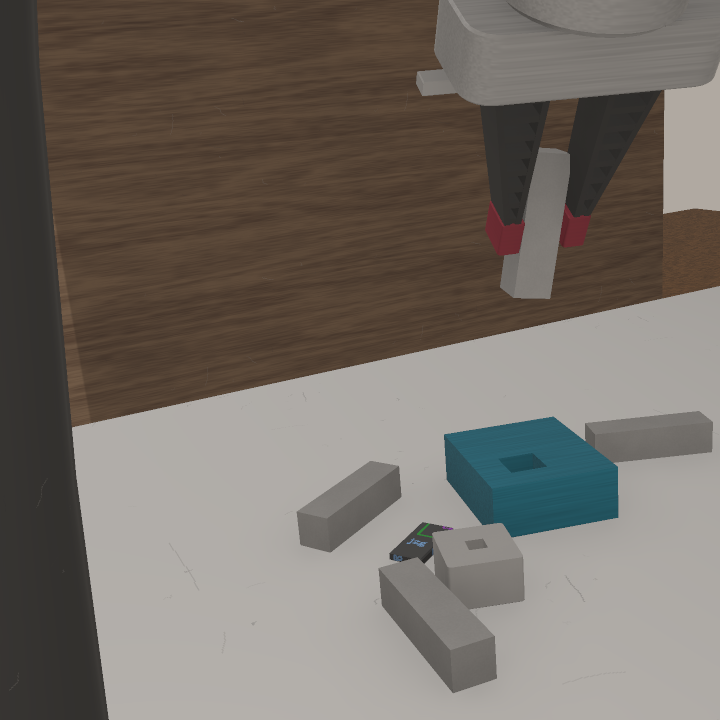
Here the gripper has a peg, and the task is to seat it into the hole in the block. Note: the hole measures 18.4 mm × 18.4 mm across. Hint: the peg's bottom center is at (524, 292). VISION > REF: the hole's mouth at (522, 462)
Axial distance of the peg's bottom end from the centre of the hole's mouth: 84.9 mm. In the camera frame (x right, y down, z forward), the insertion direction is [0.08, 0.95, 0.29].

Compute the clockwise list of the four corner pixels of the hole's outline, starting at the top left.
(497, 458), (532, 453), (547, 466), (511, 472)

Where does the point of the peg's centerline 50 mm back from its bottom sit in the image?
(540, 186)

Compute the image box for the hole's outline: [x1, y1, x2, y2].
[497, 453, 547, 472]

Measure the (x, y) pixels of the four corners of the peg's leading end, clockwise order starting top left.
(499, 287), (535, 288), (550, 298), (513, 298)

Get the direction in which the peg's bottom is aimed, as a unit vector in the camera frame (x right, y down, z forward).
[-0.08, 0.94, 0.34]

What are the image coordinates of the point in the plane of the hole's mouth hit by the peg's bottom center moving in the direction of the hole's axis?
(530, 459)

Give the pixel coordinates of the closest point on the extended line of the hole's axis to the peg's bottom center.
(516, 295)

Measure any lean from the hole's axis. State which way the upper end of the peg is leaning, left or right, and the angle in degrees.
Right, 10 degrees

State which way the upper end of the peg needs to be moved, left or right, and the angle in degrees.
Left, 10 degrees

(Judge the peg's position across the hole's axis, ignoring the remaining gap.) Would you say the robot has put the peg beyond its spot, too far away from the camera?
Yes

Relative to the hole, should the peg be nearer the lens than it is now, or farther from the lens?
Nearer

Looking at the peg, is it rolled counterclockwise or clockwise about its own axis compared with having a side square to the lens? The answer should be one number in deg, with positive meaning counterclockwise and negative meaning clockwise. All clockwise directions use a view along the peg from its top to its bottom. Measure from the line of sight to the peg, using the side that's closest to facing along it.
+24

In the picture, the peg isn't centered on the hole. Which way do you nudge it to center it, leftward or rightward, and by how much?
Leftward, 4.0 mm
